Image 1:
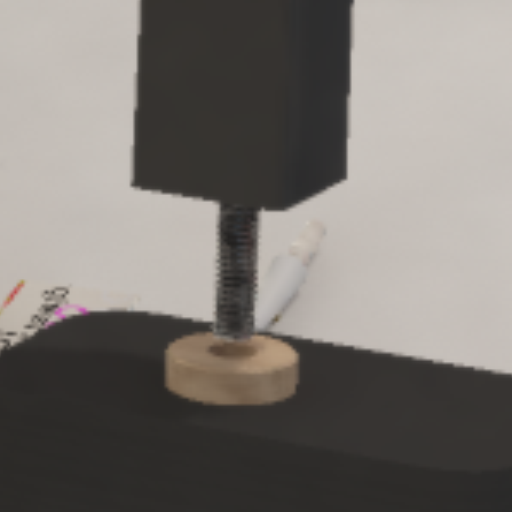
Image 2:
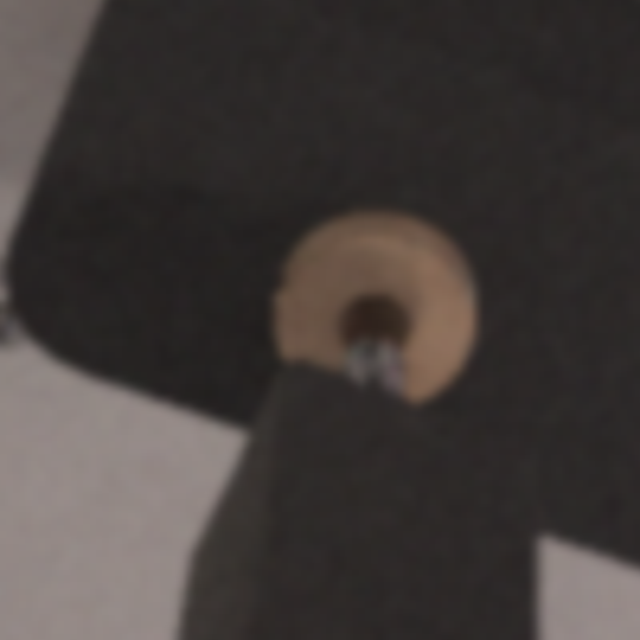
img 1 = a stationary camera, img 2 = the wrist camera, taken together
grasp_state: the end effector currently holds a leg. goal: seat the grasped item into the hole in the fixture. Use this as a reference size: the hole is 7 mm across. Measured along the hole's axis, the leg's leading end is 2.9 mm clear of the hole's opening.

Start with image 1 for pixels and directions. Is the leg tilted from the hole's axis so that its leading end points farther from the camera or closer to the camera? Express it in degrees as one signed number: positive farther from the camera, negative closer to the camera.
0
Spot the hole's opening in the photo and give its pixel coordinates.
(232, 350)
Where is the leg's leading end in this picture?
(233, 335)
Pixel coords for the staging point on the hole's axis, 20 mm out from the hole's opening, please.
(238, 208)
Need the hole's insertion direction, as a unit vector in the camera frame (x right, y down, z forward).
[-0.06, 0.93, 0.37]
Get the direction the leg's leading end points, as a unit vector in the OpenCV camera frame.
[-0.06, 0.93, 0.37]
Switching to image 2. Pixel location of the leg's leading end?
(374, 367)
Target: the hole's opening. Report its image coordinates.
(374, 326)
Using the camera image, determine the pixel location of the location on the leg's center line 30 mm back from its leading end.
(357, 578)
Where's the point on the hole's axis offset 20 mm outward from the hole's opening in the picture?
(364, 454)
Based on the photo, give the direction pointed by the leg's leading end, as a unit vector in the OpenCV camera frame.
[-0.01, -0.31, 0.95]
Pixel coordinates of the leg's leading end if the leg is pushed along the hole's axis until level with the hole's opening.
(375, 349)
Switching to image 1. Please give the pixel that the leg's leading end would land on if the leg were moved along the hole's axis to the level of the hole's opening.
(232, 356)
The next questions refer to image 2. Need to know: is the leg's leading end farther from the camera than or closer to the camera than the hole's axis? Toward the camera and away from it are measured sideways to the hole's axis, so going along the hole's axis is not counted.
Farther
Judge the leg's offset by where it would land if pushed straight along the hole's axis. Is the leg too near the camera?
No
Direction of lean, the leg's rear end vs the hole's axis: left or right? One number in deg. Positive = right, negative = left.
0
